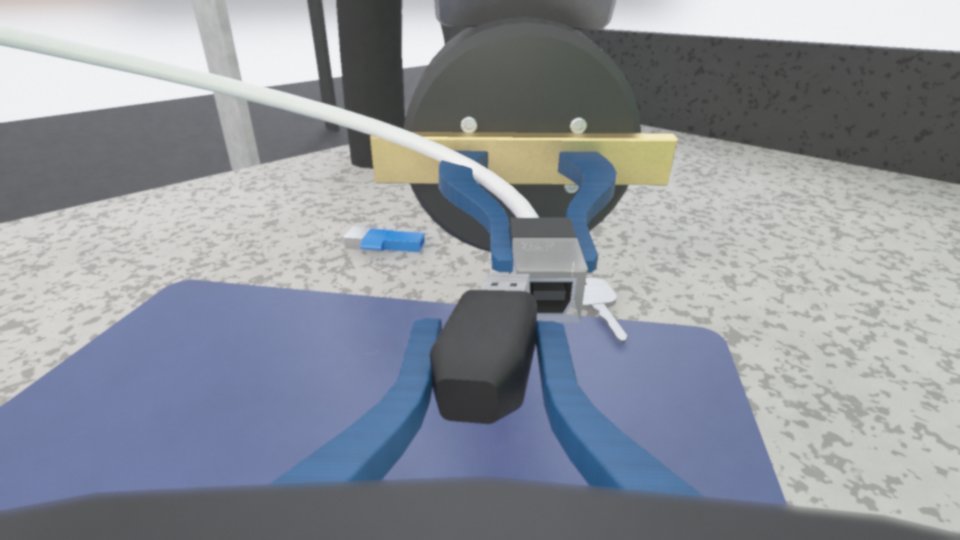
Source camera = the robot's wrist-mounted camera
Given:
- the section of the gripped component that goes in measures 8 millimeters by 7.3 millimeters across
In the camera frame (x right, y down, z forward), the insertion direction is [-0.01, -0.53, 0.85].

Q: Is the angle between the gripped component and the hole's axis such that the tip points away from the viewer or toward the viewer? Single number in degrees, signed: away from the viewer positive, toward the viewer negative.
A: 12
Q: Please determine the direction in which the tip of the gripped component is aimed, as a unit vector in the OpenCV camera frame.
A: [0.20, -0.36, 0.91]
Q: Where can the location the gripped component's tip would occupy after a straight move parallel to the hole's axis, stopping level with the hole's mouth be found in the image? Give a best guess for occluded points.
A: (509, 286)
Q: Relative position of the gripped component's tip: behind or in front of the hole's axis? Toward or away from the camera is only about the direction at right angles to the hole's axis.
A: In front
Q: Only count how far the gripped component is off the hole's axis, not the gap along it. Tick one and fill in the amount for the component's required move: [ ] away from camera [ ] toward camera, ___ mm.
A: Away from camera, 4.1 mm
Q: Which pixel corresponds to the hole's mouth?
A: (549, 297)
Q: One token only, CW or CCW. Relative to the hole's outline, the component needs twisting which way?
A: CW
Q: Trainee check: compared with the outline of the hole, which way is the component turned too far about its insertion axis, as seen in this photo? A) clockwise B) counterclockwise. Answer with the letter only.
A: B
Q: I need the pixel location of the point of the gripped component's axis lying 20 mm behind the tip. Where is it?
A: (490, 339)
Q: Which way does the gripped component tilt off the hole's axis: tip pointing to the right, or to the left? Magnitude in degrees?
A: Right, 10 degrees
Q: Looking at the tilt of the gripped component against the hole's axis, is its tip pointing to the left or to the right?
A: Right
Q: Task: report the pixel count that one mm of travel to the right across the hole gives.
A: 5.0
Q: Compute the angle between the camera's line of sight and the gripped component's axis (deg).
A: 25 degrees
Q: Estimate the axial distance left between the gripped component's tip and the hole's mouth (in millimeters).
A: 1.5 mm
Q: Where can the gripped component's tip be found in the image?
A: (509, 290)
